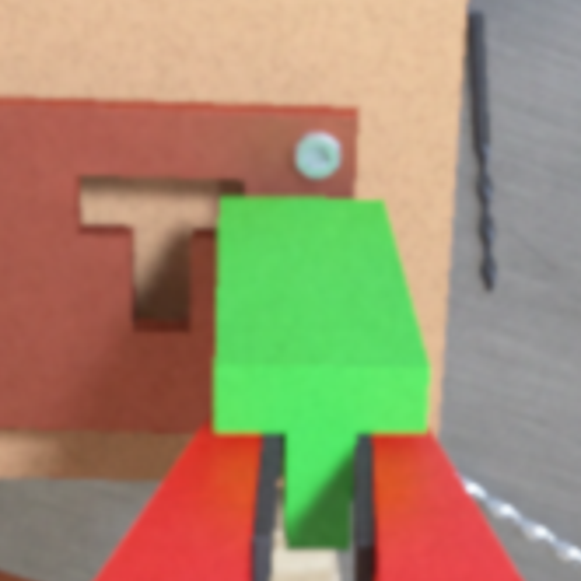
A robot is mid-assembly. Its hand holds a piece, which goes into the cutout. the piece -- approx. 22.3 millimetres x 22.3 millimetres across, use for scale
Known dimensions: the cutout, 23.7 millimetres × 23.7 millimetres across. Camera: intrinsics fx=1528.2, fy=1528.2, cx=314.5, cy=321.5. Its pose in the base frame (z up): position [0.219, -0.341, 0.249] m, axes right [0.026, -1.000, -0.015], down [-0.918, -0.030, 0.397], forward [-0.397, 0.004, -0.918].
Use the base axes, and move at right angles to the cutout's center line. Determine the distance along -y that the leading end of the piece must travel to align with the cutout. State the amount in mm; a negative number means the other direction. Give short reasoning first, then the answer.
Move right ≈ -19.8 mm, along [-0.16, -0.99, 0.00]
Move farther from the camera ≈ 3.4 mm, along [-0.99, 0.16, 0.00]
y: -19.8 × -0.99 + 3.4 × 0.16 = 20.1 mm
So: -20.1
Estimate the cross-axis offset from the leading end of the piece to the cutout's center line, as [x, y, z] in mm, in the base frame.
[-0.1, 20.1, 0.0]
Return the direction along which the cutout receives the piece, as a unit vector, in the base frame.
[0.00, 0.00, -1.00]
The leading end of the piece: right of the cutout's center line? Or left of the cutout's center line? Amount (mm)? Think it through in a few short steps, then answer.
Leading end at (300, 274), cutout at (160, 256)
Gap along the axis ≈ 5.8 mm
Pushed straight in, it lands at (301, 259)
Its miss has a component of 139.1 px right
Scale that way ≈ 7.03 px/mm
Offset = 139.1 / 7.03 = 19.8 mm
So: 19.8 mm right
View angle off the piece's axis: 22°
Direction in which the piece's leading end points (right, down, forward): [-0.05, -0.40, 0.92]
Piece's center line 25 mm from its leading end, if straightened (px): (295, 348)
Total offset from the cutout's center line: 20.1 mm
